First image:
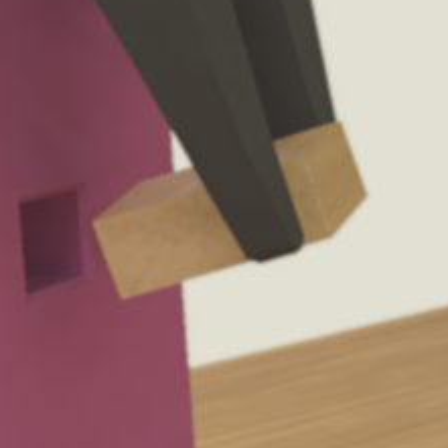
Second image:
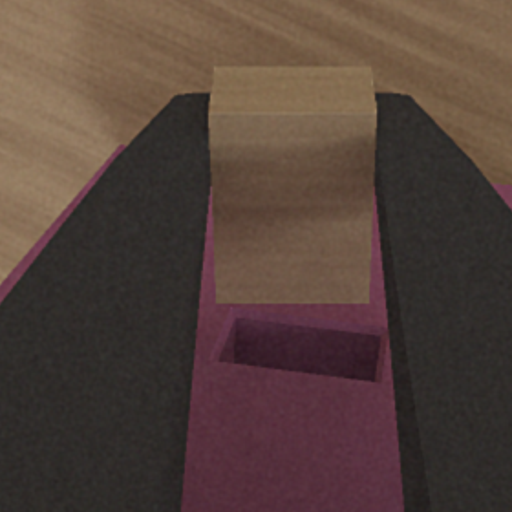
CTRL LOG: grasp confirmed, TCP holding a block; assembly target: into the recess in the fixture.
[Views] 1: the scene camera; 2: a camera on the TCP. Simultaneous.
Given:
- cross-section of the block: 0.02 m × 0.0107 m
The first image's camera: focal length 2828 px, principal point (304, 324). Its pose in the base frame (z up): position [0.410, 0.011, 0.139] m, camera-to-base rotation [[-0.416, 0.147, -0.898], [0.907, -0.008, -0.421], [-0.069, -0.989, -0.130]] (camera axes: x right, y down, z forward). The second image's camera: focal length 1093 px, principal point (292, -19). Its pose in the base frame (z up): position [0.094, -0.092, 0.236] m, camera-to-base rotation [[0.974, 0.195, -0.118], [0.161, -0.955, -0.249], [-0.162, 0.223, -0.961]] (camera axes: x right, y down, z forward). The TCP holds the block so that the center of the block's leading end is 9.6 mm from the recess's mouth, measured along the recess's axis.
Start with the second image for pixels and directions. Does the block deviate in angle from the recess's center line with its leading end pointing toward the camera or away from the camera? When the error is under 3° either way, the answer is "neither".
away

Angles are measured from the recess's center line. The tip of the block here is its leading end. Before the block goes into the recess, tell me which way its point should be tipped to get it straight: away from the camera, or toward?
Toward

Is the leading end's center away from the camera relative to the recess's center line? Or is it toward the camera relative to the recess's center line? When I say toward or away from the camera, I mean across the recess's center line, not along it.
away

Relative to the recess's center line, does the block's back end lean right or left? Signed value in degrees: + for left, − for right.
2

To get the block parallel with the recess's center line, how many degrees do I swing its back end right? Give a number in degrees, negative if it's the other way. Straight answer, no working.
2

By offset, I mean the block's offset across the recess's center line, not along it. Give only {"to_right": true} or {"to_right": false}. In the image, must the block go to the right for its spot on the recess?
{"to_right": true}

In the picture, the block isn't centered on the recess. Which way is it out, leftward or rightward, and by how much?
Leftward, 2 mm

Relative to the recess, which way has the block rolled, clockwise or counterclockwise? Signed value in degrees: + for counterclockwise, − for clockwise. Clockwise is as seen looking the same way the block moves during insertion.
10

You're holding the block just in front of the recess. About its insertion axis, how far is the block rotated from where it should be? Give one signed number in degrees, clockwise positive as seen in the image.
-10°
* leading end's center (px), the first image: (130, 239)
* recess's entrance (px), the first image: (56, 240)
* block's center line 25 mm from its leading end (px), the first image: (302, 188)
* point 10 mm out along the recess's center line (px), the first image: (127, 238)
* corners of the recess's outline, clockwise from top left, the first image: (21, 204), (83, 188), (90, 274), (28, 295)
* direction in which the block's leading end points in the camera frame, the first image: [-0.91, 0.26, 0.33]
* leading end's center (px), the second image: (292, 275)
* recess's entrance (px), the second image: (301, 343)
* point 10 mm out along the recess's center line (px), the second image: (305, 276)
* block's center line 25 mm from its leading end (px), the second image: (292, 121)
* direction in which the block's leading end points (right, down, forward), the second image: [0.00, 0.89, 0.45]
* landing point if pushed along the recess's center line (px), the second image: (289, 339)
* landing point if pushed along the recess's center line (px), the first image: (62, 242)

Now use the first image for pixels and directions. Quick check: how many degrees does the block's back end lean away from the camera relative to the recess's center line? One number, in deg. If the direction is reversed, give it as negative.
-1
